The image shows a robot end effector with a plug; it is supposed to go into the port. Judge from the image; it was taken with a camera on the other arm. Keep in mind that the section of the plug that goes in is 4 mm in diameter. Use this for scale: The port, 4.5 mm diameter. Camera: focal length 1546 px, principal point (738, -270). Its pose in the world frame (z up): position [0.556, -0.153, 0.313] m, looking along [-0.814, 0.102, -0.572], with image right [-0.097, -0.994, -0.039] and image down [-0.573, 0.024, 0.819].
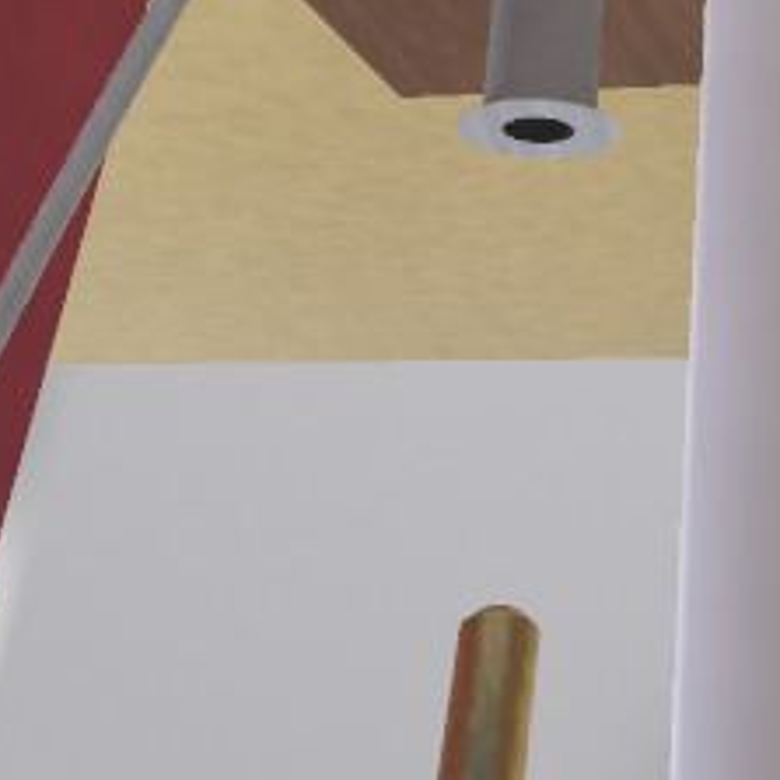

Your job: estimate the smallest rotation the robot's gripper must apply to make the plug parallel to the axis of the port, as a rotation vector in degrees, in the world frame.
[-2, -21, -1]

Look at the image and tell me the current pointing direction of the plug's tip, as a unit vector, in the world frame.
[-0.35, 0.07, -0.93]

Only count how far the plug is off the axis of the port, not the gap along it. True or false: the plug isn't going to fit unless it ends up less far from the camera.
False

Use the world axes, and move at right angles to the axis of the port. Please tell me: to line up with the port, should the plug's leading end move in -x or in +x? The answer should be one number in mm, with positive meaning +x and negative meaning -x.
-5

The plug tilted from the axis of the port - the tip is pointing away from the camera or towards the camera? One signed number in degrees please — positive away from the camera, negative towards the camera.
21

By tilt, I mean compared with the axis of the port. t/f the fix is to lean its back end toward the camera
false

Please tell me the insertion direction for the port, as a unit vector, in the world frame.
[0.00, 0.04, -1.00]
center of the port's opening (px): (538, 129)
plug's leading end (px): (501, 619)
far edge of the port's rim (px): (537, 142)
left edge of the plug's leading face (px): (473, 617)
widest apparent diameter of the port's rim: 73 px
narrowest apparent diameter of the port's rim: 26 px
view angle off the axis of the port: 70°
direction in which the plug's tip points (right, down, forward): [0.00, -0.56, 0.83]
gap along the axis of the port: 27 mm
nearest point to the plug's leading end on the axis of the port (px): (500, 628)
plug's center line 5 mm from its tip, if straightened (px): (492, 739)
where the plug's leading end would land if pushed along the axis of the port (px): (541, 99)
